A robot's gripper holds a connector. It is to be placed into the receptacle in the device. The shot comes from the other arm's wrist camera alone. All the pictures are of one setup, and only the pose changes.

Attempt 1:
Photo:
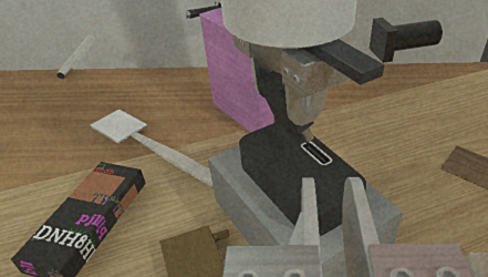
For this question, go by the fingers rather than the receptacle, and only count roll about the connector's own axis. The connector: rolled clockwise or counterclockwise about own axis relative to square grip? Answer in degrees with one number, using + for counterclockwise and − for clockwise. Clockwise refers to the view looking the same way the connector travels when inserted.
+2.1

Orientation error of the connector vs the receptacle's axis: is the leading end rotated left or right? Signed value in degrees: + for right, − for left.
+21.6

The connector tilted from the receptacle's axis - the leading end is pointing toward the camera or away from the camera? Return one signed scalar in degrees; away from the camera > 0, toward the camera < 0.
-2.4

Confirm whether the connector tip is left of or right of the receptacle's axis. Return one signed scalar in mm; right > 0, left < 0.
-9.6

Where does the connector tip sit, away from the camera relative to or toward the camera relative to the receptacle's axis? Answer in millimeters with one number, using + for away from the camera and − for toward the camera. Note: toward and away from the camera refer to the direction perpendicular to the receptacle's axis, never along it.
+1.1

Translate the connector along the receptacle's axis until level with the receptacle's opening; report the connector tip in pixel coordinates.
(300, 151)

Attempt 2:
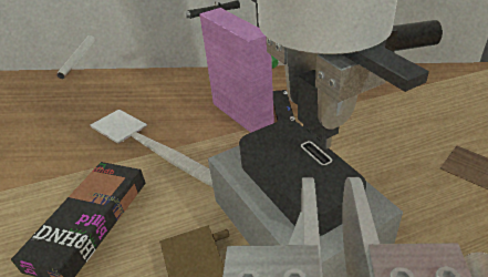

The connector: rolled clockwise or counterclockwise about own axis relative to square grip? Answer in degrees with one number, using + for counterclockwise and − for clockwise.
0.0

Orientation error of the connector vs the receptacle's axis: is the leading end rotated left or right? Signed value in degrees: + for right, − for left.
0.0

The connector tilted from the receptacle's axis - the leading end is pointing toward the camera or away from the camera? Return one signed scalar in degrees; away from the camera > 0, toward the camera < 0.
0.0

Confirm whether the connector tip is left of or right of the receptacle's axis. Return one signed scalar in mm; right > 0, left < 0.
0.0

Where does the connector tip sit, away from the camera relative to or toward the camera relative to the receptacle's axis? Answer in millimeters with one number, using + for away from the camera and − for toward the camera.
0.0

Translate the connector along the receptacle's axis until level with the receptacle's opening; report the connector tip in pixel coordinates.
(316, 152)

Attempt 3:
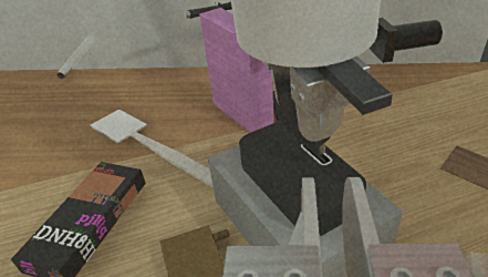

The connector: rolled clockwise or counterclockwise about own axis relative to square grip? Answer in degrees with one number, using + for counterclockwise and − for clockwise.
+16.7

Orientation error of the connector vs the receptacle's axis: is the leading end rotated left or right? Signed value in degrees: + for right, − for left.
+8.1

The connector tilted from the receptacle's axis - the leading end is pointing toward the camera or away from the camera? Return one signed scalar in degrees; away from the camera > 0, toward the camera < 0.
+8.4

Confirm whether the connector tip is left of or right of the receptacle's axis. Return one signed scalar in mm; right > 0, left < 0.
-4.0

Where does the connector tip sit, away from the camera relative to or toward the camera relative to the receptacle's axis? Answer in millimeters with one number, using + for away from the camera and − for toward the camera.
-7.4

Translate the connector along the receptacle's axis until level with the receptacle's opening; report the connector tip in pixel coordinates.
(309, 160)

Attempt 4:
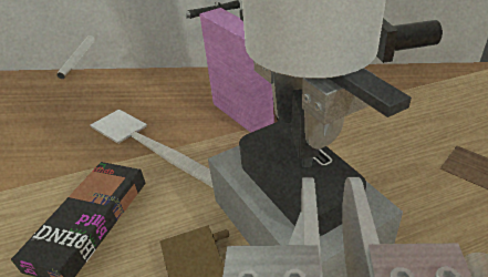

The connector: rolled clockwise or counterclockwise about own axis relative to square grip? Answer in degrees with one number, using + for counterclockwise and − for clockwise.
-24.8

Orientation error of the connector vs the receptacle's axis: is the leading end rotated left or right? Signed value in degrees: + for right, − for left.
-1.9

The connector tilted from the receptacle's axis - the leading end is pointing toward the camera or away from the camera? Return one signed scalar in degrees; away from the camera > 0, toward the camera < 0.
+1.9

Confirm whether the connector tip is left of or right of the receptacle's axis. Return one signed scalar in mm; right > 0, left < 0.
-7.5

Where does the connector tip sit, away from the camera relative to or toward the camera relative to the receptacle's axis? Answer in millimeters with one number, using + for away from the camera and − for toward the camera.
-5.2

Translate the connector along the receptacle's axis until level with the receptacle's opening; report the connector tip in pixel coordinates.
(303, 158)

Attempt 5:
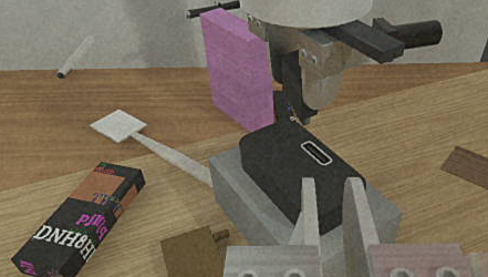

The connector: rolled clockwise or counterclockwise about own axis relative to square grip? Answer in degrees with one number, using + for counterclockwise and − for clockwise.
-10.3

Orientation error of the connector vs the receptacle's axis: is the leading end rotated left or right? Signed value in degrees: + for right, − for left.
-1.2

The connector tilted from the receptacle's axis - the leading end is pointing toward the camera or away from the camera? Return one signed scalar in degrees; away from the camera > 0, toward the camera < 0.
+18.2

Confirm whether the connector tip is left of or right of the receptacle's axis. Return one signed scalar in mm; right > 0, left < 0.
-11.0

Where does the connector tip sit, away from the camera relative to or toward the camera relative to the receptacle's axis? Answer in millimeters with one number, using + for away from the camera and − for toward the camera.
+15.8

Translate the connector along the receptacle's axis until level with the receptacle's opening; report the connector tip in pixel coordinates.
(299, 136)

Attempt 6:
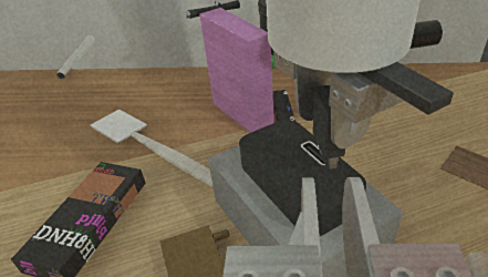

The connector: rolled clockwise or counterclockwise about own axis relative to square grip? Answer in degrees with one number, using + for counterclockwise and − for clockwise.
-22.9

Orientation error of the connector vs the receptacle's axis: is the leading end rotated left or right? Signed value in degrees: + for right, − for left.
0.0

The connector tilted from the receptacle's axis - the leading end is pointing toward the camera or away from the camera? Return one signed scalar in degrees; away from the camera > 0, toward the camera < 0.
0.0

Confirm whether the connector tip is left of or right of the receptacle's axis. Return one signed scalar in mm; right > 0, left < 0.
+6.5

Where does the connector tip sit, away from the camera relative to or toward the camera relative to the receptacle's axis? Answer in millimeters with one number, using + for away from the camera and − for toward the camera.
-15.5

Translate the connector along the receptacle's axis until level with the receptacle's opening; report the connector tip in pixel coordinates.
(326, 170)

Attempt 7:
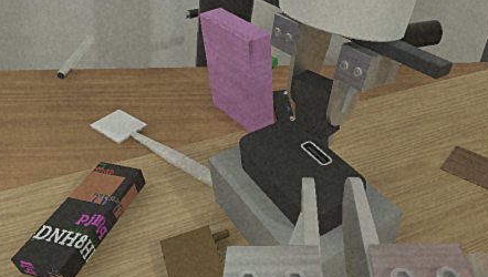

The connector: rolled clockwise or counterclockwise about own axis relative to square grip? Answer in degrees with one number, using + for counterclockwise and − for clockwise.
+0.3

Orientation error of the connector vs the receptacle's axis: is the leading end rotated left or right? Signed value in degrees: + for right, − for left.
+2.4

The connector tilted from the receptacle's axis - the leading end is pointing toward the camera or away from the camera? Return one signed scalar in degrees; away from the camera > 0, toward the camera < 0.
-1.1

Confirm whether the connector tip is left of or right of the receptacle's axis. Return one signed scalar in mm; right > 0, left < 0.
+0.1

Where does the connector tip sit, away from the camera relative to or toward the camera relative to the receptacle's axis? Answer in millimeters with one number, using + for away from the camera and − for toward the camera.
+0.1

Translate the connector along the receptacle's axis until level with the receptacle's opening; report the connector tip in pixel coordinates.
(316, 152)

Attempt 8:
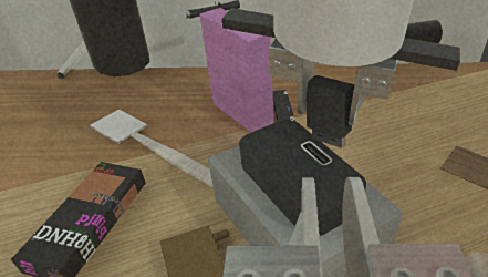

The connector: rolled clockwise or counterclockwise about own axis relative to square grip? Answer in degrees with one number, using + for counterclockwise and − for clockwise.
-17.7

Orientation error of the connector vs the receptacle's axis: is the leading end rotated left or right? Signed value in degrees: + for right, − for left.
+2.6

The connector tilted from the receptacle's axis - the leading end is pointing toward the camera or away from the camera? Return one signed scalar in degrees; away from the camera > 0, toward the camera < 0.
-4.3

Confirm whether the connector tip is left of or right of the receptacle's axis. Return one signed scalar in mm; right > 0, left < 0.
+7.1

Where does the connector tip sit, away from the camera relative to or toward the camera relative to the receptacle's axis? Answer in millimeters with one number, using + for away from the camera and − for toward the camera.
+4.3

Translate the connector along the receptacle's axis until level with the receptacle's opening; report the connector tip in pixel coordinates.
(328, 149)
